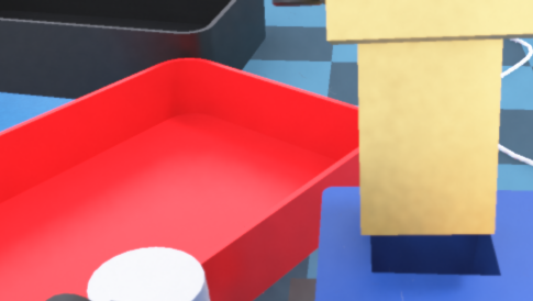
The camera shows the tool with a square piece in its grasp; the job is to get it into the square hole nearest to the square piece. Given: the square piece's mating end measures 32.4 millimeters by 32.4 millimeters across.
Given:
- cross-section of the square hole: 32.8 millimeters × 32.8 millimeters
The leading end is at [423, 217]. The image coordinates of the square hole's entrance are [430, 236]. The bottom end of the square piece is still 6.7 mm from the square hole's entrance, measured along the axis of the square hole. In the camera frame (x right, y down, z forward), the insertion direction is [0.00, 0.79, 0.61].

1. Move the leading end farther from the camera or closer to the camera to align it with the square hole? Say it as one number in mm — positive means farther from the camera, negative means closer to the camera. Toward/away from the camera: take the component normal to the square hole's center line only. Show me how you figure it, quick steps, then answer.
Leading end at [423, 217], square hole at [430, 236]
Gap along the axis ≈ 6.7 mm
Pushed straight in, it lands at [421, 238]
Its miss has a component of 2.5 px closer to the camera
Scale that way ≈ 2.11 px/mm
Offset = 2.5 / 2.11 = 1.2 mm
Answer: 1.2
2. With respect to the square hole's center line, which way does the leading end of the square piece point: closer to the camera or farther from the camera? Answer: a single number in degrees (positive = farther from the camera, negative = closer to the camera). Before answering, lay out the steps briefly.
If it were straight, the square piece would be seen about 57° from end-on
It's seen about 75° from end-on
Its rear end leans 75 - 57 = 18° farther from the camera, so its leading end points closer to the camera
Answer: -18
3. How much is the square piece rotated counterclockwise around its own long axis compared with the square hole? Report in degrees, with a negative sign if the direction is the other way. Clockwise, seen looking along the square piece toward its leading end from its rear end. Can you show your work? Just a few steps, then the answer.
Across its leading end, its midline runs from [362, 218] to [485, 217]
Matched to the square hole, that would run from [362, 219] to [485, 216]
So it's rolled about 2° clockwise
Answer: -2
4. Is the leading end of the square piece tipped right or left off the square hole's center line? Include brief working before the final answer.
Leading end at [423, 217]
50 mm back along its center line: [425, 19]
If it were straight, that would be at [443, 31]
The difference has a component of 20.2 px left
At about 4.32 px/mm, that's 20.2 / 4.32 = 4.7 mm
Its rear end leans asin(4.7 / 50) = 5° that way, so its leading end points right
Answer: Right
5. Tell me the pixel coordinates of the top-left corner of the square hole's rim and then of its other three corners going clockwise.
[369, 202], [483, 205], [501, 275], [371, 272]
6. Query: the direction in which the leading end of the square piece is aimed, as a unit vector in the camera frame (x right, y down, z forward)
[0.03, 0.95, 0.31]
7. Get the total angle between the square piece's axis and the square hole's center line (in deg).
20°
